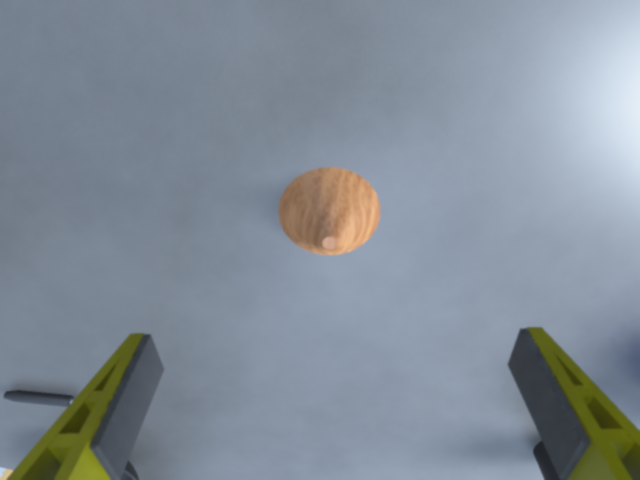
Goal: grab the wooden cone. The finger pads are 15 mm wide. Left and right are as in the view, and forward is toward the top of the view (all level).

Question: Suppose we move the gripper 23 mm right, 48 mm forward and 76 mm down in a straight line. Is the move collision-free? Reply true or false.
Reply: true
